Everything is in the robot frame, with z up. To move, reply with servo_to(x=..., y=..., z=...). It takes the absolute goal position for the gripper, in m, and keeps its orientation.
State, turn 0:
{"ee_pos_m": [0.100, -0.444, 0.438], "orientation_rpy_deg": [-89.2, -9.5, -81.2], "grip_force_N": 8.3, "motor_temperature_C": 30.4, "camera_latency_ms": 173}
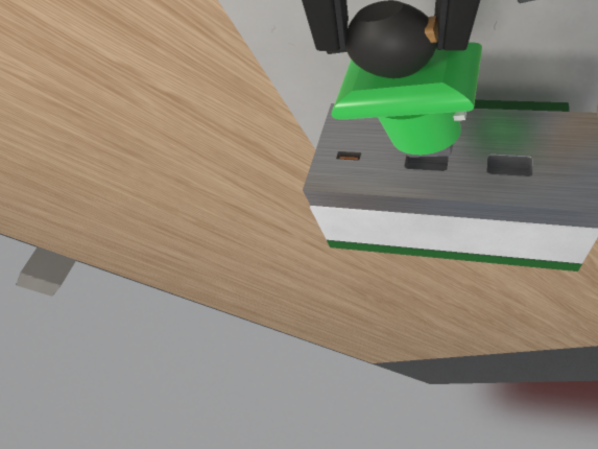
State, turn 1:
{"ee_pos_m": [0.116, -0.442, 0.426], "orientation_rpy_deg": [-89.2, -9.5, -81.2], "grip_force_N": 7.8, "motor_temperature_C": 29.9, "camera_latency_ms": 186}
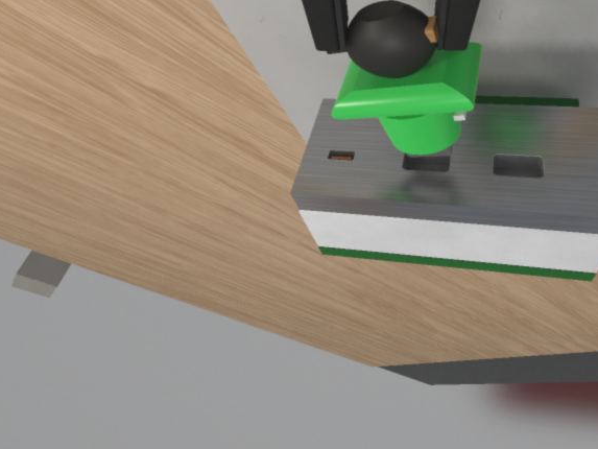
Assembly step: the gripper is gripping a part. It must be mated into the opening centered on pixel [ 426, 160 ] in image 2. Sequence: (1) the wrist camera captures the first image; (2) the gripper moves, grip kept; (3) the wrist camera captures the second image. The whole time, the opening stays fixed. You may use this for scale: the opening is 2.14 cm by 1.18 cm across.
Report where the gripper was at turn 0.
[0.100, -0.444, 0.438]
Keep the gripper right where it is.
servo_to(x=0.116, y=-0.442, z=0.426)
